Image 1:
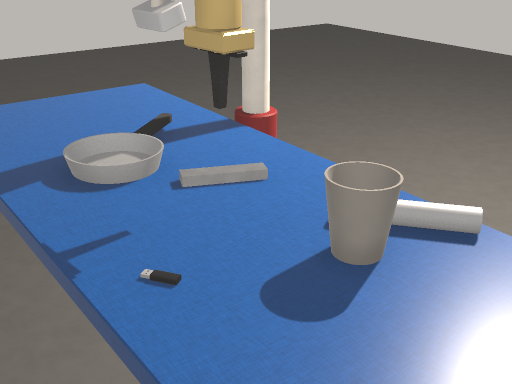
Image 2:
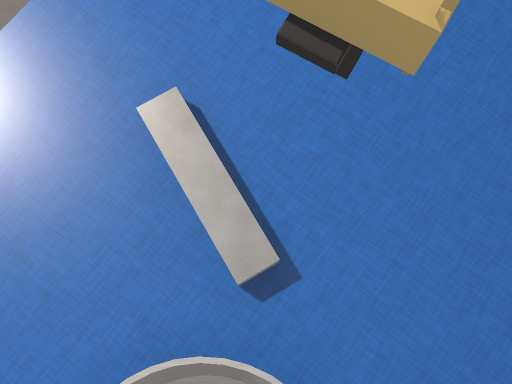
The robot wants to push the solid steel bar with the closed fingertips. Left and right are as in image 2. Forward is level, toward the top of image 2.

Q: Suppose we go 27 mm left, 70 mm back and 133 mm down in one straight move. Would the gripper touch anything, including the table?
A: Yes.
